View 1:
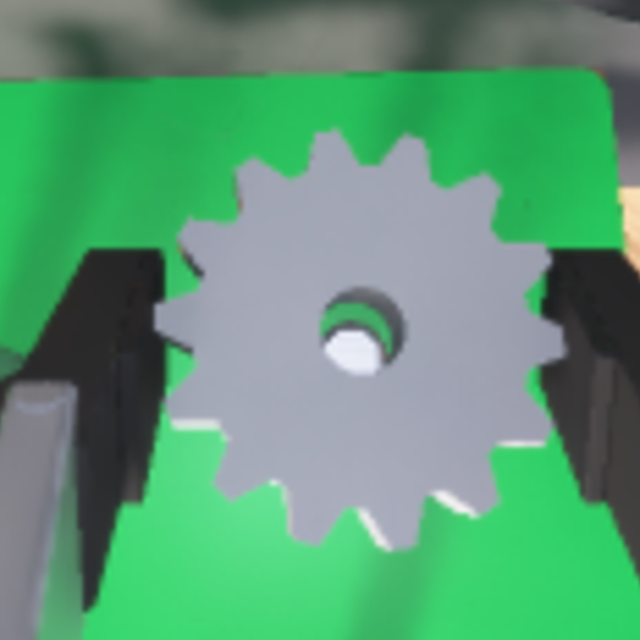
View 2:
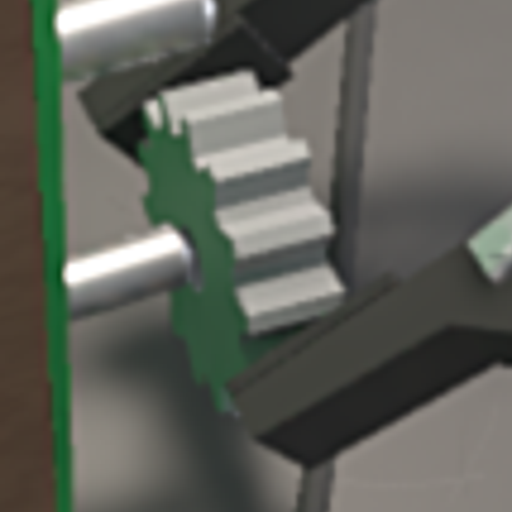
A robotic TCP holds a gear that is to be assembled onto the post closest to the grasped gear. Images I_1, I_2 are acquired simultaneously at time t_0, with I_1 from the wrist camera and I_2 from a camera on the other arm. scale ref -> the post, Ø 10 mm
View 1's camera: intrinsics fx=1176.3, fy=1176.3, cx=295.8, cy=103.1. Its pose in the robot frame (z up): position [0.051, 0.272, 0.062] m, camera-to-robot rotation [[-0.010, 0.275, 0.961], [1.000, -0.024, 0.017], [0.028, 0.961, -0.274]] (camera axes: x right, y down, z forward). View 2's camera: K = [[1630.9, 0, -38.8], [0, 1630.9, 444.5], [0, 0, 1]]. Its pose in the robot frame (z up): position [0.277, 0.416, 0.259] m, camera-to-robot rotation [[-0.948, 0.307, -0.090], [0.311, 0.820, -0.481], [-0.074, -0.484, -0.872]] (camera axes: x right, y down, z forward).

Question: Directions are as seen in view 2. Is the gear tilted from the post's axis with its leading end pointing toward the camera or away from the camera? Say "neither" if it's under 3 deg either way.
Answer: neither
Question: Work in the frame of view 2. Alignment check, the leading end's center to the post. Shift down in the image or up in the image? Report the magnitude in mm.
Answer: 1.0 mm up
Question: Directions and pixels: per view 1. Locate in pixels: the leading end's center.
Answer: x=351, y=341
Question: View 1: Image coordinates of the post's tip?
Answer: x=351, y=357
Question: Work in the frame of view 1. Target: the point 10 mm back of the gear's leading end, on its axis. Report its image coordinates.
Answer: x=359, y=333
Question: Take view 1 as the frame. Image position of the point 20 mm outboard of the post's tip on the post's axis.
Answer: x=361, y=346
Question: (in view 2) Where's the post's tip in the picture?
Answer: x=183, y=253
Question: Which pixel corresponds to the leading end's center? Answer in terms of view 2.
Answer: x=191, y=258
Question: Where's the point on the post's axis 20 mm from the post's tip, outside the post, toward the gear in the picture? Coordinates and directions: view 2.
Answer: x=303, y=215
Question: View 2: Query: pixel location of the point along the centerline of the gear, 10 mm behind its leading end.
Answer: x=251, y=242
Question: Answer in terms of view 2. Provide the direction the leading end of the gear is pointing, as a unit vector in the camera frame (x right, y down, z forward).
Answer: [-0.96, 0.26, -0.09]
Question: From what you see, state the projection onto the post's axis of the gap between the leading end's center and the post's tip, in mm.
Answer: 1.4
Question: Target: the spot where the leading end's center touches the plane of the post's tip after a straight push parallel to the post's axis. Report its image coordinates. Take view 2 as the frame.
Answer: x=182, y=261
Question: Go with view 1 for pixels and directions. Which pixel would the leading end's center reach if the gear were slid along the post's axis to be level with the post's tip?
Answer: x=350, y=342
